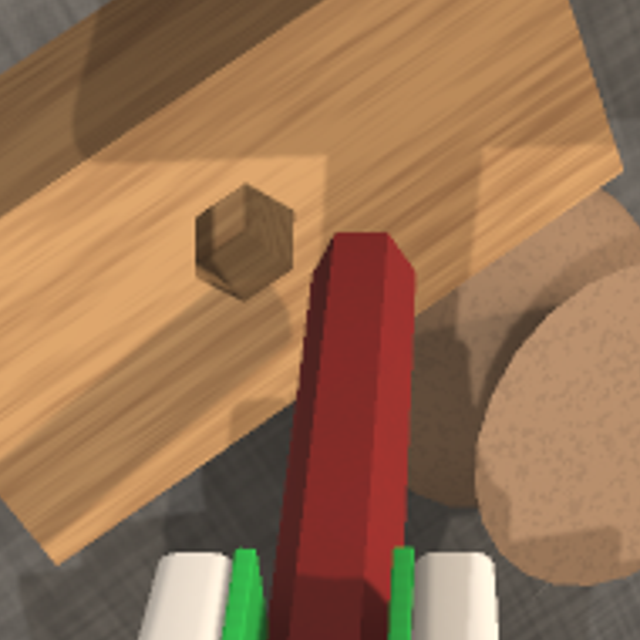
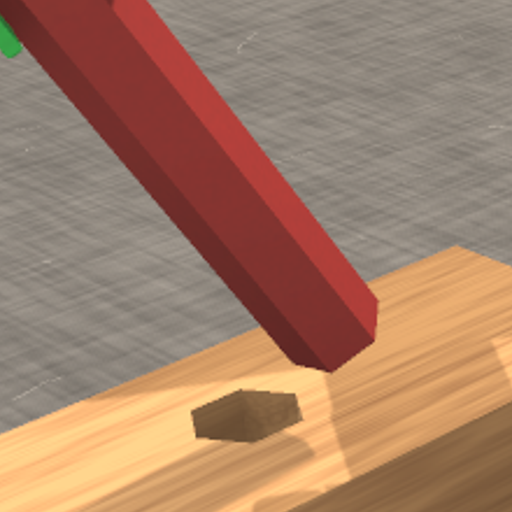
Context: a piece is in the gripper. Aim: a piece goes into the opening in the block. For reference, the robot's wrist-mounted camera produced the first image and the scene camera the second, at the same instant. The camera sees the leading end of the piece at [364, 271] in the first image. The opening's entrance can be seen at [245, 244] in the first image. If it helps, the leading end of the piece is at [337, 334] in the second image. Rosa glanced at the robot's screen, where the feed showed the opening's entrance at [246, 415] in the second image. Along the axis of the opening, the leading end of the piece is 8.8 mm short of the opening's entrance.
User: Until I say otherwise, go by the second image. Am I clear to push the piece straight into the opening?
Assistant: No. Tilt the piece's back end 24.5 degrees right and 19.6 degrees away from the camera, pivoting on its tip. Twist it 20.5 degrees counterclockwise, as seen from its back end. Move the piece 10.9 mm left. Then guide it straight in.
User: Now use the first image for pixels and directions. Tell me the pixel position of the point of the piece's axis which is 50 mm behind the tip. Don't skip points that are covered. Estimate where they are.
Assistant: [336, 593]
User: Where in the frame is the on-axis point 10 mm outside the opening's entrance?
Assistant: [278, 272]
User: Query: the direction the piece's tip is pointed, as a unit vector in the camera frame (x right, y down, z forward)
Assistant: [0.03, -0.76, 0.65]
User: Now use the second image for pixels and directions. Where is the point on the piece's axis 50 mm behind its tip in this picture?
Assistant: [86, 23]
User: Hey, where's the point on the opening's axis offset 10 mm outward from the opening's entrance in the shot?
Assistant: [236, 335]
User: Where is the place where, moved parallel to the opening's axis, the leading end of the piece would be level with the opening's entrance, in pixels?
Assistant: [344, 404]
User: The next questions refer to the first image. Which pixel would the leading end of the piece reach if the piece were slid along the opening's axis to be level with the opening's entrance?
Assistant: [332, 247]
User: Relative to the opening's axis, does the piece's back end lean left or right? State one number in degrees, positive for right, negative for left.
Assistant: -27.1
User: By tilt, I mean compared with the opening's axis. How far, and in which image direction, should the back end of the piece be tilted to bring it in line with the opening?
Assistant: 27.1° to the right
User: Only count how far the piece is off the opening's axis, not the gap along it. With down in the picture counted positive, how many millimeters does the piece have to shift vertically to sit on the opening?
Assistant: -2.0 mm
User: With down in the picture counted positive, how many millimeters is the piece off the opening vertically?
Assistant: 2.0 mm
